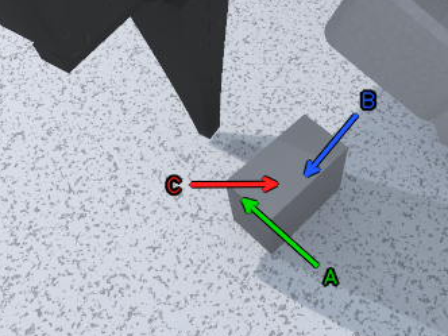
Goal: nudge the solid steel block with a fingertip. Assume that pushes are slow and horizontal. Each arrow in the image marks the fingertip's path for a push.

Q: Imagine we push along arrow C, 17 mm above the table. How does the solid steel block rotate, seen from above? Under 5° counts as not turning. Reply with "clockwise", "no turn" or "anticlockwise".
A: anticlockwise
